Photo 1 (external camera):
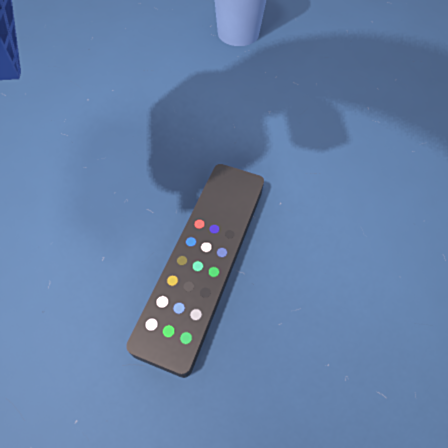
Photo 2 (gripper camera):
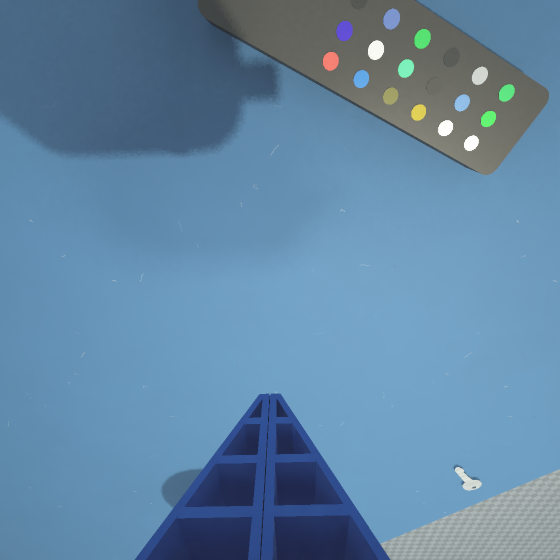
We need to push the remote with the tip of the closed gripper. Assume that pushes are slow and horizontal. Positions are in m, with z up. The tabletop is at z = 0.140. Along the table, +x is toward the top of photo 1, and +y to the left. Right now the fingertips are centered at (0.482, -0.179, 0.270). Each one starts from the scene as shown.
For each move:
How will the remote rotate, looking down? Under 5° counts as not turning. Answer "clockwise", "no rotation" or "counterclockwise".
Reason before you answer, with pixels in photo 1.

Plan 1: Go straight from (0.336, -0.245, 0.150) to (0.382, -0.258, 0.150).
Center of mass: (204, 257)
Path: (146, 420) to (175, 339)
The line of the push goes through the center of mass.
That leaves almost no lever to turn it.
Answer: no rotation

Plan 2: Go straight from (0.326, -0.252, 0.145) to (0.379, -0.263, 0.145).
Center of mass: (204, 257)
Path: (158, 441) to (182, 345)
The line of the push goes through the center of mass.
That leaves almost no lever to turn it.
Answer: no rotation

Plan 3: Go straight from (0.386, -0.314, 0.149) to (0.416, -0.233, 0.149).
Center of mass: (204, 257)
Path: (261, 334) to (141, 289)
Looking along the push, its line passes 0.039 m left of the center of mass.
Pushing on the left turns it clockwise.
Answer: clockwise
